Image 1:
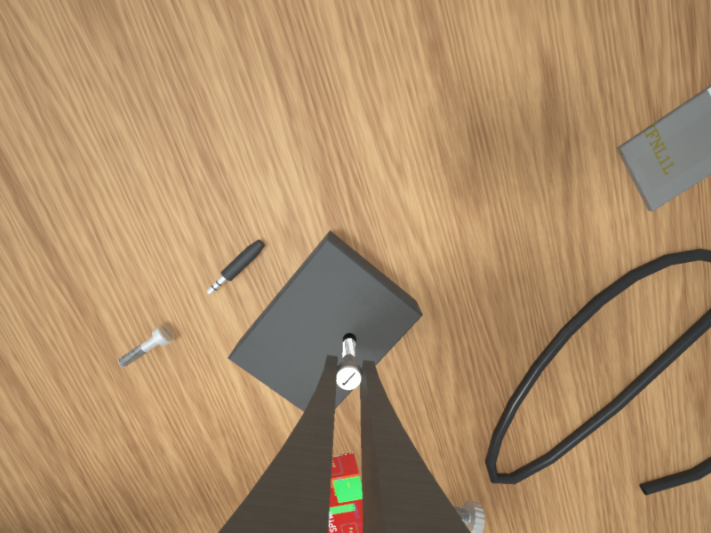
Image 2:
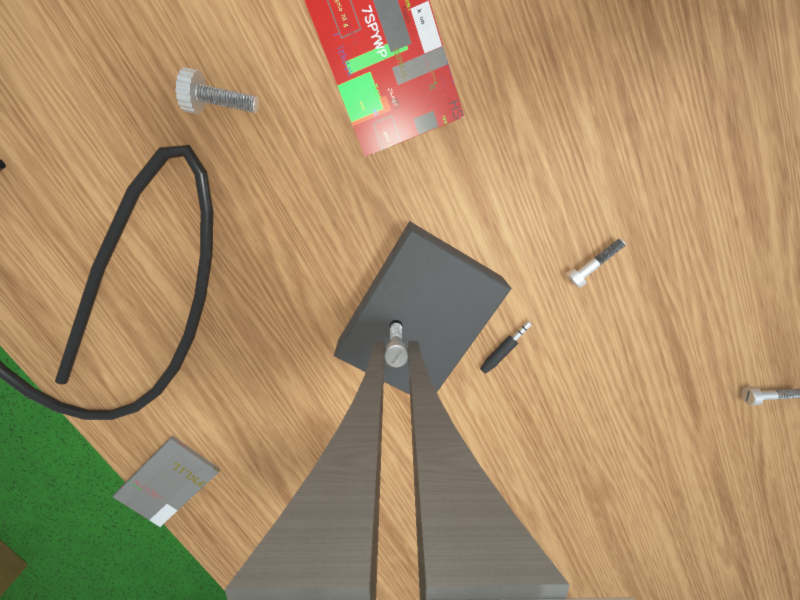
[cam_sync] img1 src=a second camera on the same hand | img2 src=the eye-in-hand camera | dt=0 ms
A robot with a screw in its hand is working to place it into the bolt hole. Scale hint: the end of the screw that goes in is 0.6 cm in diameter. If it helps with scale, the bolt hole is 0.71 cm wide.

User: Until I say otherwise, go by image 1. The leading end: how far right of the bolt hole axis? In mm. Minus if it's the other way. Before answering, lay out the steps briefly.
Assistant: Leading end at [349, 343], bolt hole at [349, 339]
Gap along the axis ≈ 3.7 mm
Pushed straight in, it lands at [349, 340]
Its miss has a component of 0.3 px left
Scale that way ≈ 1.96 px/mm
Offset = 0.3 / 1.96 = 0.2 mm
Answer: -0.2
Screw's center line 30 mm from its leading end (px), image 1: [348, 374]
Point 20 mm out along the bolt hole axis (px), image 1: [349, 358]
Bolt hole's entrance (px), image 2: [396, 325]
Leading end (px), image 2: [396, 327]
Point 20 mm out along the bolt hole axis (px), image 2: [396, 342]
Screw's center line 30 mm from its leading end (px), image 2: [396, 353]
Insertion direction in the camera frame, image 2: [-0.01, -0.35, 0.94]
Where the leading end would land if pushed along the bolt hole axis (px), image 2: [396, 324]
